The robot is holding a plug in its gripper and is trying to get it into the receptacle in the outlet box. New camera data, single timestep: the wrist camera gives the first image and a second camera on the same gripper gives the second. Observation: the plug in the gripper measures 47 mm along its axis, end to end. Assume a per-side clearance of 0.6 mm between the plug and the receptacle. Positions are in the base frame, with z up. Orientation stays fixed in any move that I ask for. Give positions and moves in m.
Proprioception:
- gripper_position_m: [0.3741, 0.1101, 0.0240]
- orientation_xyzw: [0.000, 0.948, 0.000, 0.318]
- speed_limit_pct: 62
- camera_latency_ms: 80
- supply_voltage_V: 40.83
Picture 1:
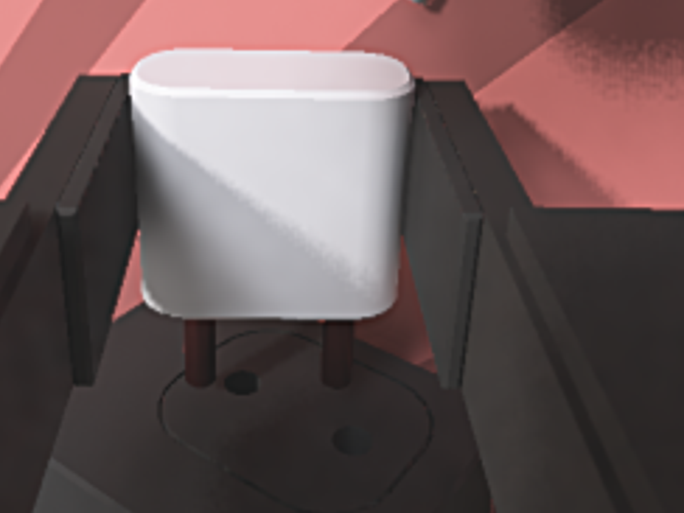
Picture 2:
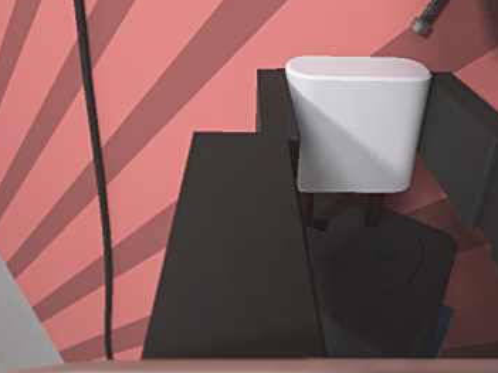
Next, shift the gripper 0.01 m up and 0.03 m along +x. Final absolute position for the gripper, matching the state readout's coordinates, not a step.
[0.4041, 0.1101, 0.0340]
